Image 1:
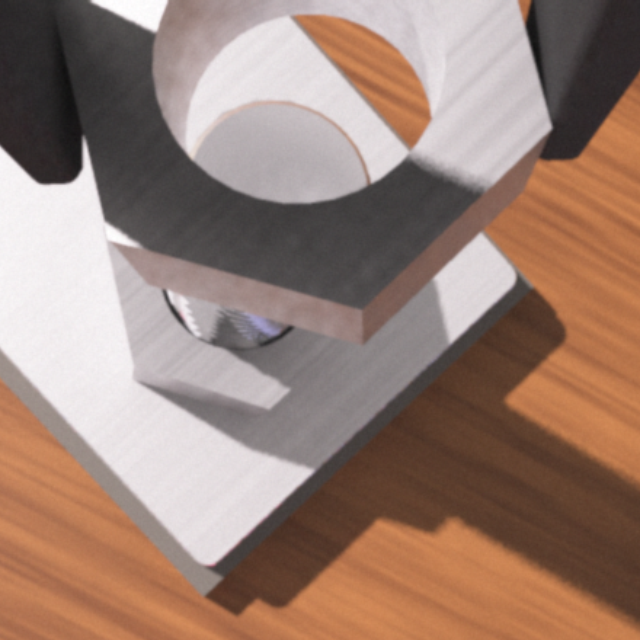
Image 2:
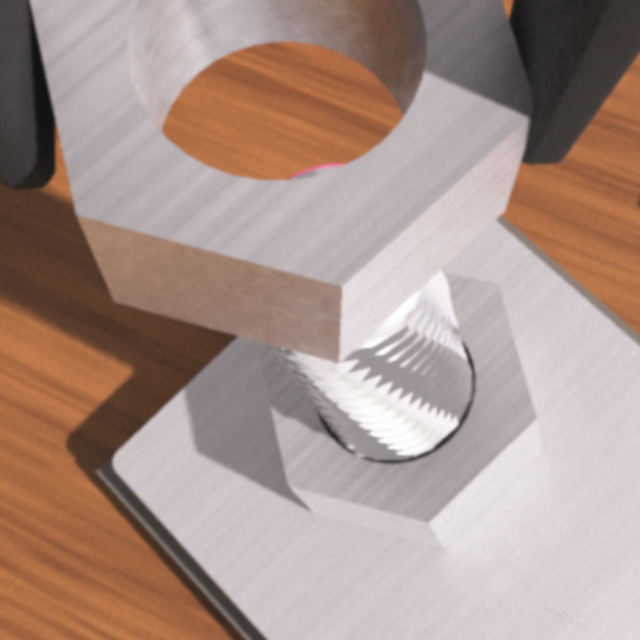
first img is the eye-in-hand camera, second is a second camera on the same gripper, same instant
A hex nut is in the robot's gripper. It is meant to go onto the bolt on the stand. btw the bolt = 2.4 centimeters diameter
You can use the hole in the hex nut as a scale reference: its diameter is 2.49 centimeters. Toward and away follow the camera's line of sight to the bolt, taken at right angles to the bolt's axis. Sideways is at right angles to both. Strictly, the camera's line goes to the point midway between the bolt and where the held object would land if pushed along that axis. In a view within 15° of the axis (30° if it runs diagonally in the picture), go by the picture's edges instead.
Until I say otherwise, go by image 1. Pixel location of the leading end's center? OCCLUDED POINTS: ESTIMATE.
[309, 133]
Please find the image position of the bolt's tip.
[278, 193]
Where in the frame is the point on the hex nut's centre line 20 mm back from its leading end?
[298, 61]
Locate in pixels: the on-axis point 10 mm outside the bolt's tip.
[289, 171]
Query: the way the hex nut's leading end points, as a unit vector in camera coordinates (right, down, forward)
[0.03, 0.09, 1.00]
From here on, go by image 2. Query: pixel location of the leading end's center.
[284, 154]
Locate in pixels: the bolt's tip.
[331, 252]
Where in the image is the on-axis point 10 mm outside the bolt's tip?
[314, 215]
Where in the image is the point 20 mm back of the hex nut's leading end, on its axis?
[277, 45]
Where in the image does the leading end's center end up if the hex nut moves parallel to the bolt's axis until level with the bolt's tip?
[330, 252]
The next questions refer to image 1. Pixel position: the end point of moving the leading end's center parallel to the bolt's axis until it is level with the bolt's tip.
[279, 192]
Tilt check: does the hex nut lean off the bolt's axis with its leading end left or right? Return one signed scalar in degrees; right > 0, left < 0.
10.3
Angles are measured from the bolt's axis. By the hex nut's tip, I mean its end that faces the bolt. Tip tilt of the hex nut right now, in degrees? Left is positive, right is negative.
-10.3°
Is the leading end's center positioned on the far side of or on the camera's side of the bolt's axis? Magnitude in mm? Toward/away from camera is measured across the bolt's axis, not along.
far side, 0.1 mm
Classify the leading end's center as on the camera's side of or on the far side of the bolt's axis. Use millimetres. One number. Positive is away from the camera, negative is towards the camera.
0.1
